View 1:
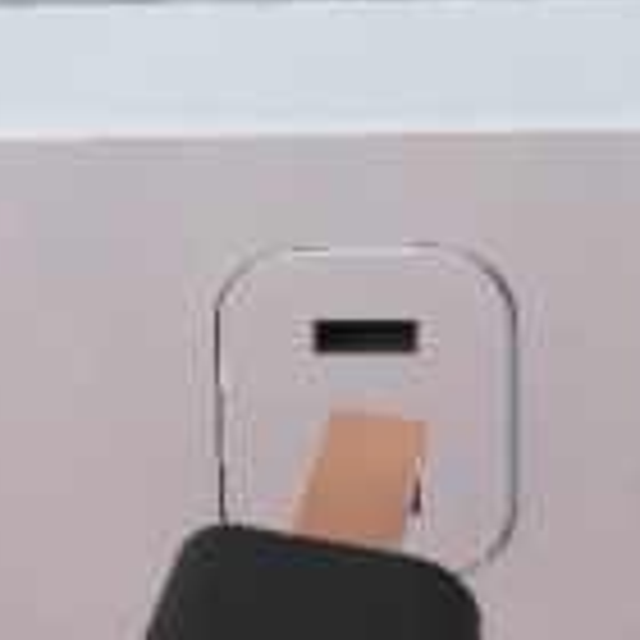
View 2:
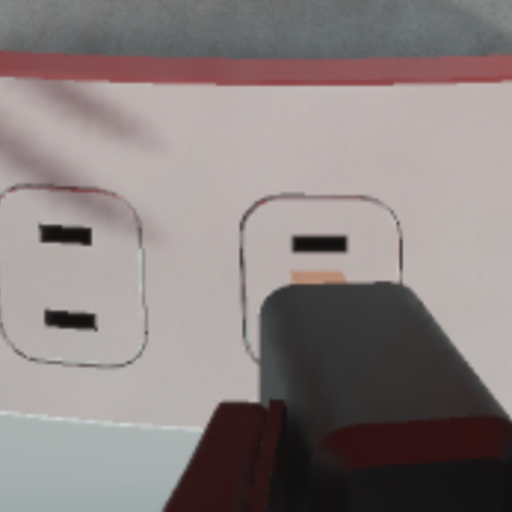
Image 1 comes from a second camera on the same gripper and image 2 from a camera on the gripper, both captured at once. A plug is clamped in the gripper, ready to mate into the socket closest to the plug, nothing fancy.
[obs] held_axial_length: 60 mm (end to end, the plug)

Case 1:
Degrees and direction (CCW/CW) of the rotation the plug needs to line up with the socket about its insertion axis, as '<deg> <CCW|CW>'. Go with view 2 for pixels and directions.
2 CCW

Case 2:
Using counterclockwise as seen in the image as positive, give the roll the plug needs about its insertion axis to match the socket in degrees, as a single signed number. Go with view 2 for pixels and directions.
2

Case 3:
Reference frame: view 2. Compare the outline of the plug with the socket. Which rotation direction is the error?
Clockwise

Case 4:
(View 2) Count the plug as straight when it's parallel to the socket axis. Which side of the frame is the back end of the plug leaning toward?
Right

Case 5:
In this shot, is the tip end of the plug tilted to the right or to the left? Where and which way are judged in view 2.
It's tilted to the left.

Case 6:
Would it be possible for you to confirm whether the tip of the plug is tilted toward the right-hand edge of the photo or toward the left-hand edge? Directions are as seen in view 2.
It is tilted toward the left-hand edge.

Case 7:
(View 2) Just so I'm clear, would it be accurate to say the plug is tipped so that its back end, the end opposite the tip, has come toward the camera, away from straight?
Yes

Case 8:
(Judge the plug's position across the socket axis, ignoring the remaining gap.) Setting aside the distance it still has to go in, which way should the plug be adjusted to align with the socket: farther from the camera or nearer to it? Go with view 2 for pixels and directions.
Nearer

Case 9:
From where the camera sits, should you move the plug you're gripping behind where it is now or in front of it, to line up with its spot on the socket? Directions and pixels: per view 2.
In front
